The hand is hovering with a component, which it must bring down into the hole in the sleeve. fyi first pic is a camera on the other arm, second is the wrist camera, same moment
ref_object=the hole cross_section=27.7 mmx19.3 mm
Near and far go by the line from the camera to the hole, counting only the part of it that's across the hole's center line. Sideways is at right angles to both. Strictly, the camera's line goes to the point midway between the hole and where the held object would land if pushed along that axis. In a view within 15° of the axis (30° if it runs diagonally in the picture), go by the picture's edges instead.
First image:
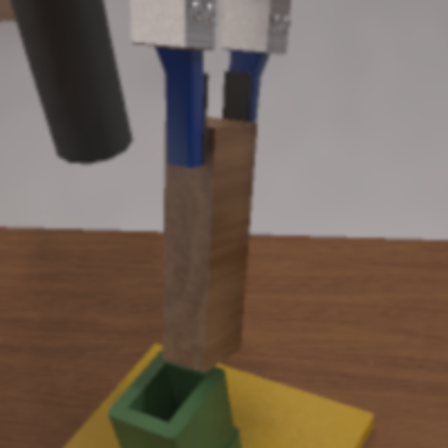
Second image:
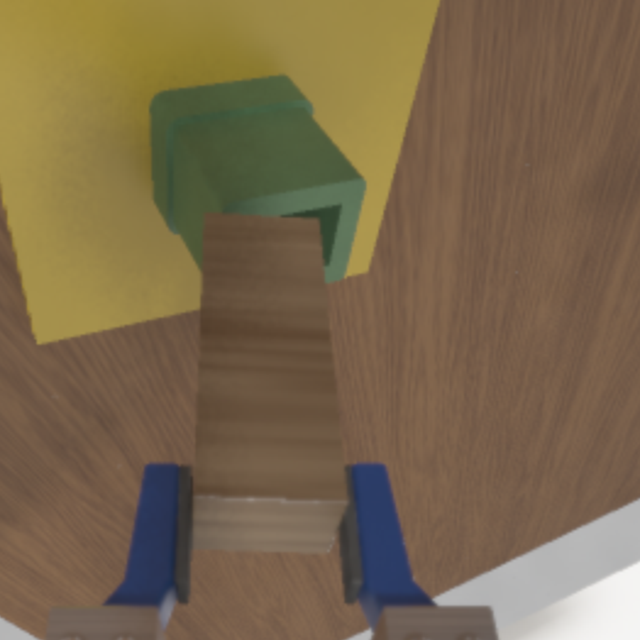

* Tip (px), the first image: (202, 354)
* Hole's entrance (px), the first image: (167, 391)
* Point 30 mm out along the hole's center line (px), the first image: (151, 331)
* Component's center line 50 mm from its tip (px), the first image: (208, 217)
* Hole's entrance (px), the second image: (289, 245)
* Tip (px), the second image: (257, 248)
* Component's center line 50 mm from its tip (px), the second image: (262, 406)
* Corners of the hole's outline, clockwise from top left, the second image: (244, 222), (342, 203), (329, 265), (239, 284)
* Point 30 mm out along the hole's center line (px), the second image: (339, 318)
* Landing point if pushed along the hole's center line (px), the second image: (241, 223)
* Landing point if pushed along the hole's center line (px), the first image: (206, 374)
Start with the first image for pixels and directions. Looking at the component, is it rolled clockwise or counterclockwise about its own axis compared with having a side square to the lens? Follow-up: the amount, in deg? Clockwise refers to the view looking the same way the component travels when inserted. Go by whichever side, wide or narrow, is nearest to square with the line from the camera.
Clockwise, 31°
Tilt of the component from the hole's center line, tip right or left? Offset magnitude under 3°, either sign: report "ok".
Left
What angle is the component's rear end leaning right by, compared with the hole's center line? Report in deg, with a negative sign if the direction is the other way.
13
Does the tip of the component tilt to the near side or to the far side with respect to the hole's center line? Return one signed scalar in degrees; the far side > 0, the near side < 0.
-18
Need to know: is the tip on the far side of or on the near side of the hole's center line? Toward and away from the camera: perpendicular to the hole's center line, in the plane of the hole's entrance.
Far side
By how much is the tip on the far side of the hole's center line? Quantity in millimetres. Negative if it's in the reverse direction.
5
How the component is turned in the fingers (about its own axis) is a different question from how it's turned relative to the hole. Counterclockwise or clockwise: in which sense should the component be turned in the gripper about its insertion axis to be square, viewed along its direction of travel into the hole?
Counterclockwise
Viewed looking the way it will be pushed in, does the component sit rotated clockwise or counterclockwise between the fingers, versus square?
clockwise
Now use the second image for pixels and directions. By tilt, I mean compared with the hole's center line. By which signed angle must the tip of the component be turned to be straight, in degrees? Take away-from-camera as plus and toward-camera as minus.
-11°
